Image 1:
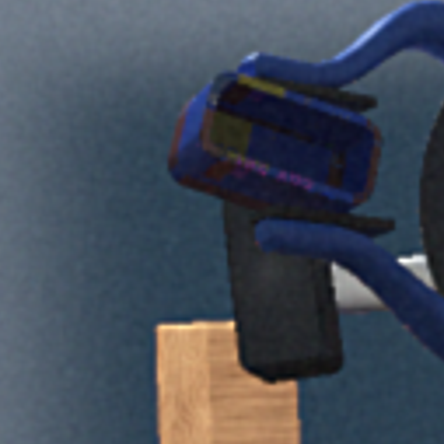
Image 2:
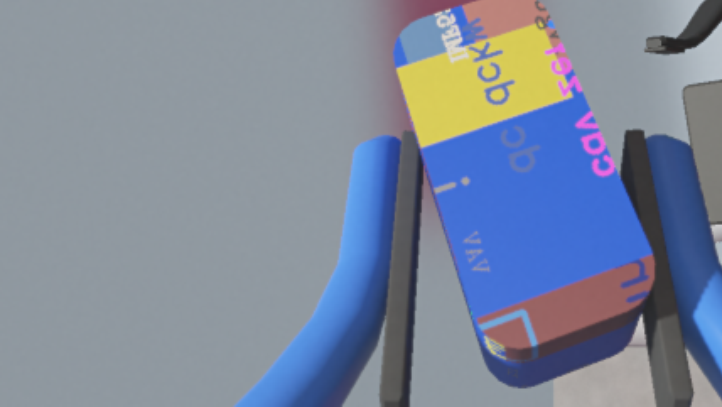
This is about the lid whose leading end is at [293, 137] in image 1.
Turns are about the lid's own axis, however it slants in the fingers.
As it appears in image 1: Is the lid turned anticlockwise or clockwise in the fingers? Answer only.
clockwise
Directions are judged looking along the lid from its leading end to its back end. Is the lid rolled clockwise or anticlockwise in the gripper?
clockwise
